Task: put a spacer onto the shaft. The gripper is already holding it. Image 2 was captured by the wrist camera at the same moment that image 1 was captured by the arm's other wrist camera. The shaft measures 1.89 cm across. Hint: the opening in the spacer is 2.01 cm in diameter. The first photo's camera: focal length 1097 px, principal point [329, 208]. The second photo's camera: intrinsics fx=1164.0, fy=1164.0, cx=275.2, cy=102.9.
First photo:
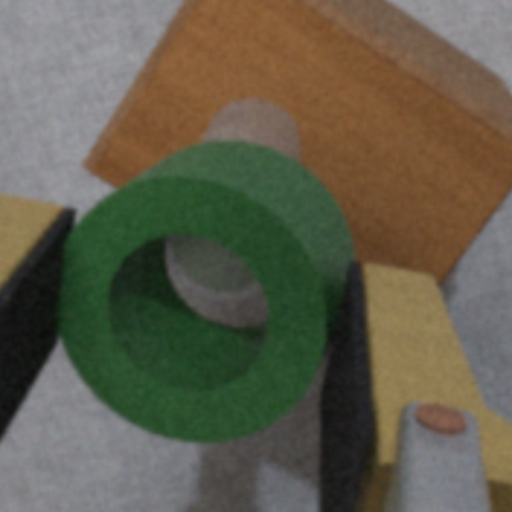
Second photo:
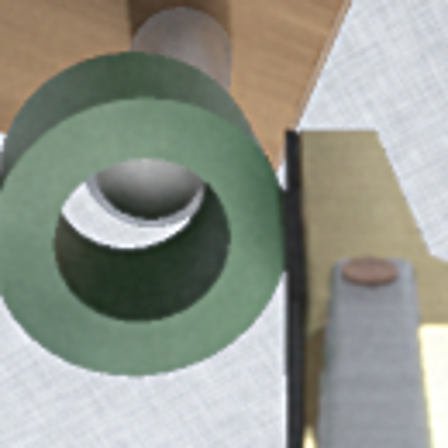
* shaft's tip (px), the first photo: [224, 244]
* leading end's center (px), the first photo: [234, 259]
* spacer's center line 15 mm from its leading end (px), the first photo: [203, 294]
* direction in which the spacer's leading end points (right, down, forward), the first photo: [0.18, -0.26, 0.95]
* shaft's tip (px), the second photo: [148, 169]
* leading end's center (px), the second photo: [130, 177]
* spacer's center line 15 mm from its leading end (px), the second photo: [139, 219]
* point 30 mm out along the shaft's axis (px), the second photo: [120, 262]
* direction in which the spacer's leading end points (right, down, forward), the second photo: [-0.18, -0.28, 0.94]
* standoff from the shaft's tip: 0.42 cm
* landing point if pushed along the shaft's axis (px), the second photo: [134, 166]
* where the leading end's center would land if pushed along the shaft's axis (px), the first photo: [237, 249]
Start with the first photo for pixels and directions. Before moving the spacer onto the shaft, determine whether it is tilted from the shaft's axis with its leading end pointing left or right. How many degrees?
10° right
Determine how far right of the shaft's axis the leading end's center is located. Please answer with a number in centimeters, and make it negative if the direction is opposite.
0.19
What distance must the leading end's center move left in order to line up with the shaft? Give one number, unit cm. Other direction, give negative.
0.19
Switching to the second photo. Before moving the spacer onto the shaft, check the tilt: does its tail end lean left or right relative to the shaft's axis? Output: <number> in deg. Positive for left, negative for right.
-10
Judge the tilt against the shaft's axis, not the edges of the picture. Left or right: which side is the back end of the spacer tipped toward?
Right
